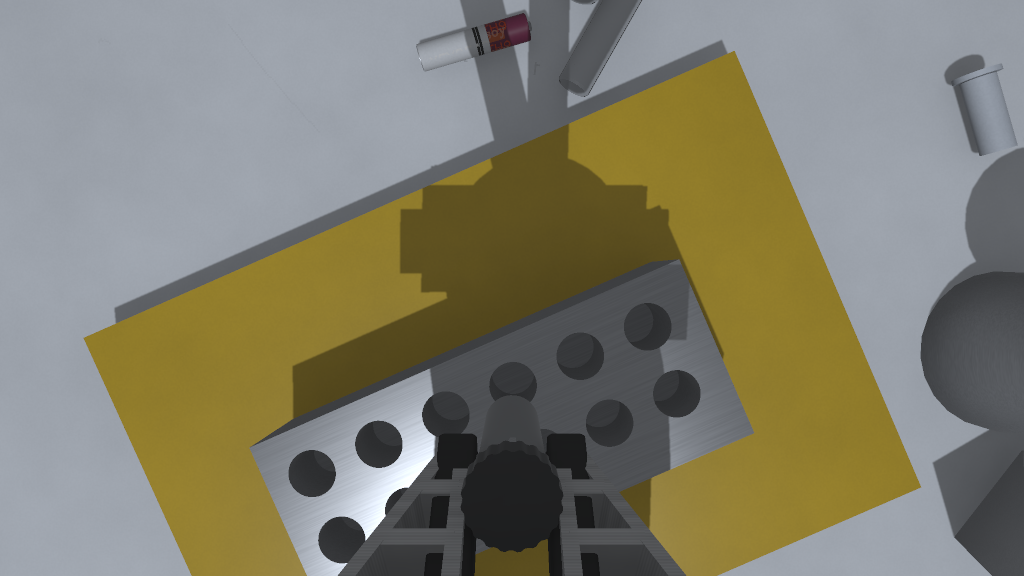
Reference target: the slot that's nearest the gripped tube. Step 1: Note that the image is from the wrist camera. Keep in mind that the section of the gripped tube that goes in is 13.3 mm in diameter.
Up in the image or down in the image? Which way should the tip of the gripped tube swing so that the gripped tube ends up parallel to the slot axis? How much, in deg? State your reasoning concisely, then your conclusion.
Tip at (511, 420)
50 mm back along its center line: (511, 487)
If it were straight, that would be at (511, 489)
The difference has a component of 1.9 px up in the image
At about 5.79 px/mm, that's 1.9 / 5.79 = 0.3 mm
Its back end leans asin(0.3 / 50) = 0° that way
Answer: 0°
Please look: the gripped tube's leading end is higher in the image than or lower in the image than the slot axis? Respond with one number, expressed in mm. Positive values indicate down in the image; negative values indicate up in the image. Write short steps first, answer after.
Tip at (511, 420), slot at (513, 385)
Gap along the axis ≈ 36.5 mm
Pushed straight in, it lands at (511, 393)
Its miss has a component of 7.3 px down in the image
Scale that way ≈ 3.2 px/mm
Offset = 7.3 / 3.2 = 2.3 mm
Answer: 2.3
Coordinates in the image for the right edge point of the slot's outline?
(536, 385)
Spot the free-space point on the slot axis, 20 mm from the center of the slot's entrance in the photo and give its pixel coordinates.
(513, 398)
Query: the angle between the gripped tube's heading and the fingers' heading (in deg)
39
